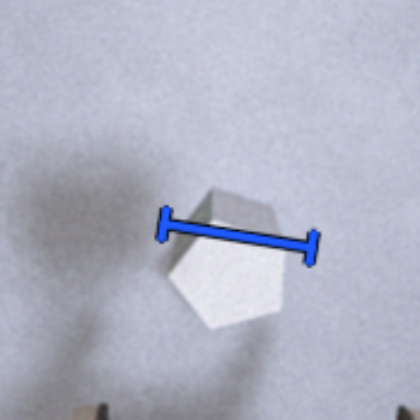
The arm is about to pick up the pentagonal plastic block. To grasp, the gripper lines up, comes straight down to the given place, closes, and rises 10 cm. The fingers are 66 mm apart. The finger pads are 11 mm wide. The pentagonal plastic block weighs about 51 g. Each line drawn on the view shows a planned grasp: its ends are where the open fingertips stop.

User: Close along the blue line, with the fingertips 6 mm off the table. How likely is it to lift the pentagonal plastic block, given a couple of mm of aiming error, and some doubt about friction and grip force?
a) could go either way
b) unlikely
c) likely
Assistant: c
